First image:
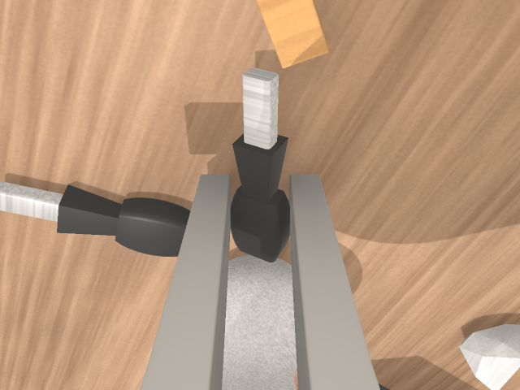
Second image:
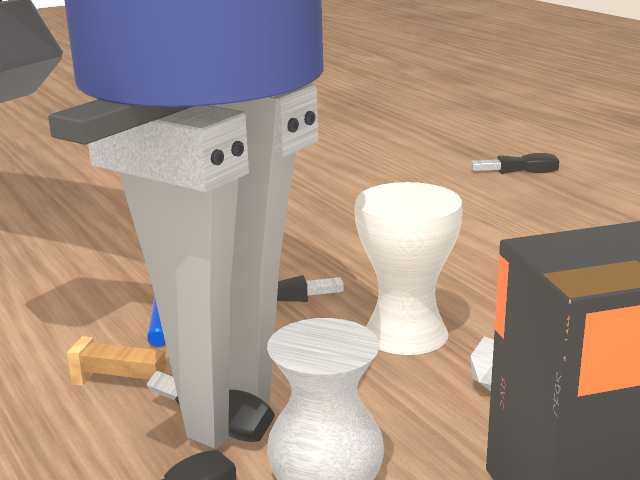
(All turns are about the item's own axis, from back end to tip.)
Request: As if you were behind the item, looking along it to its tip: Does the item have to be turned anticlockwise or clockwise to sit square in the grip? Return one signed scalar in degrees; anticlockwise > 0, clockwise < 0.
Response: -29

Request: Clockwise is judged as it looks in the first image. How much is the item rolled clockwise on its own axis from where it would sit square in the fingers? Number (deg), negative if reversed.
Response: 29

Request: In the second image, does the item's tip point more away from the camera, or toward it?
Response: away

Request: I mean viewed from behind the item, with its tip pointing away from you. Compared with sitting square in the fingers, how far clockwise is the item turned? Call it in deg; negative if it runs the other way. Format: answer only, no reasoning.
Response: -29
